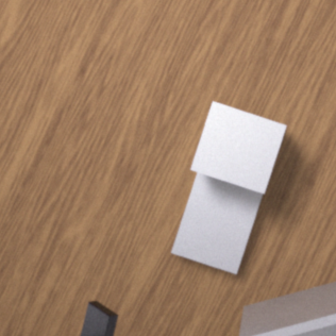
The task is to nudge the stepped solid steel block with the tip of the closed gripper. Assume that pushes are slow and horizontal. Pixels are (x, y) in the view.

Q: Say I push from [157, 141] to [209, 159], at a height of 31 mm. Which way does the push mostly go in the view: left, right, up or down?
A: right

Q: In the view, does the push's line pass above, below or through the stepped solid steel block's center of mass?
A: Through it

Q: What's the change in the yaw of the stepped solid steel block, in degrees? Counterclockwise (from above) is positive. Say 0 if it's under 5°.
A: 0
